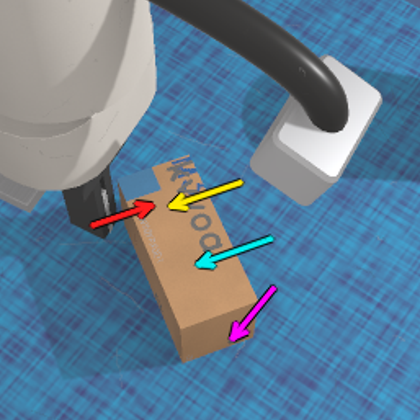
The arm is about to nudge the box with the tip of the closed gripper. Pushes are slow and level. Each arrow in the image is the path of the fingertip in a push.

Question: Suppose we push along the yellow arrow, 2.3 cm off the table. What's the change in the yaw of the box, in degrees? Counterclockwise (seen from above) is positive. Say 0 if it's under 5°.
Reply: 25
